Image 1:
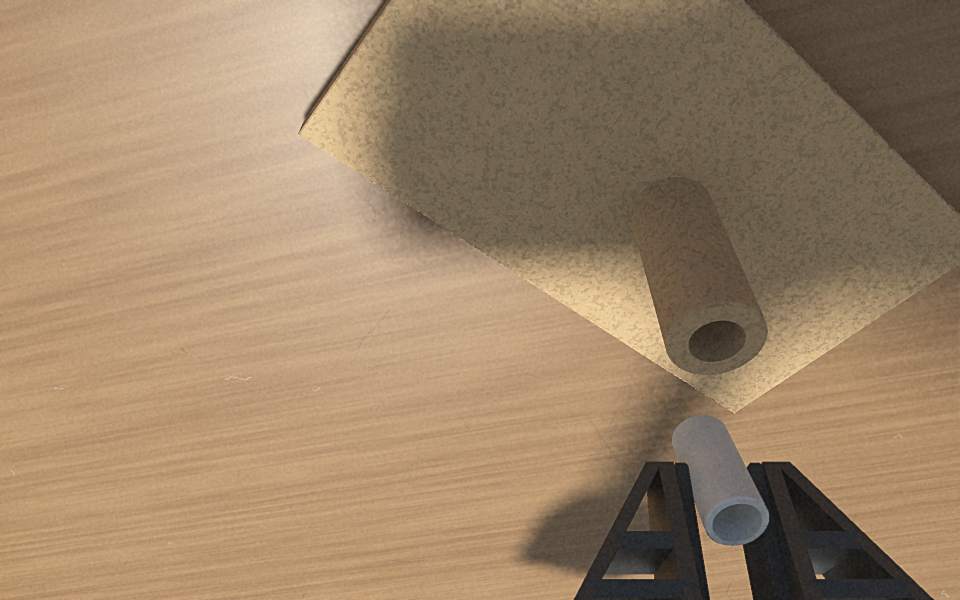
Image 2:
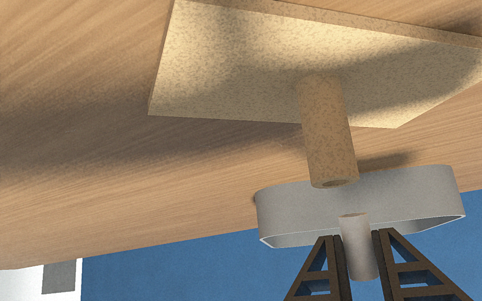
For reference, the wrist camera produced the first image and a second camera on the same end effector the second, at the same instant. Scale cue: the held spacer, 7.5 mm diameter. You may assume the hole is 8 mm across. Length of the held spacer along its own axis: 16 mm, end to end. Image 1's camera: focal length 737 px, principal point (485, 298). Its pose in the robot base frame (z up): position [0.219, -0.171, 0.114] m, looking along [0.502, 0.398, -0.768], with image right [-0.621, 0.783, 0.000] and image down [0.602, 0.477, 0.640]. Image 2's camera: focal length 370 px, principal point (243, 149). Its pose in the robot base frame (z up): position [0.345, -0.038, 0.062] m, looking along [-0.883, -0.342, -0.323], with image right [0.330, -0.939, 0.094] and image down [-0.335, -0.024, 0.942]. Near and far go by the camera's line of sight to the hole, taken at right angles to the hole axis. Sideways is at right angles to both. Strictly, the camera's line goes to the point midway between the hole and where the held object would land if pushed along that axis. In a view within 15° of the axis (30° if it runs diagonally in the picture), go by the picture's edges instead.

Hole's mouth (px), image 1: (717, 341)
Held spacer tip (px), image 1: (699, 437)
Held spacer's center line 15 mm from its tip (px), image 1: (733, 515)
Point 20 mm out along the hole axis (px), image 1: (757, 455)
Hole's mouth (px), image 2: (335, 183)
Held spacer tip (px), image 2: (352, 215)
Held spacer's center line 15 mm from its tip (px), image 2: (363, 272)
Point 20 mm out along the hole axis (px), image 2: (347, 252)
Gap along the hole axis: 10.8 mm
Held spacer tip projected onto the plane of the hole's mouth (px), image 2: (345, 175)
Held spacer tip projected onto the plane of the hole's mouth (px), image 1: (683, 380)

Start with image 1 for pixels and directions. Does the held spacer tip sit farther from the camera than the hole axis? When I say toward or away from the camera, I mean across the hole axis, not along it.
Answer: Yes

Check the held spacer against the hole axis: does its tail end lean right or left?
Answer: Right

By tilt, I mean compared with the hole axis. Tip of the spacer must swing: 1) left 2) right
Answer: 2

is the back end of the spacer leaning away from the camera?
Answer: no

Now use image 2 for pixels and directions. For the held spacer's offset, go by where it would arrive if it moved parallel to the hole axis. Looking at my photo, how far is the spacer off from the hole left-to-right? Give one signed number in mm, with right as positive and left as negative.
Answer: +3.0 mm

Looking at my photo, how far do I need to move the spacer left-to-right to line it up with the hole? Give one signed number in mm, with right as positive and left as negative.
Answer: -3.0 mm
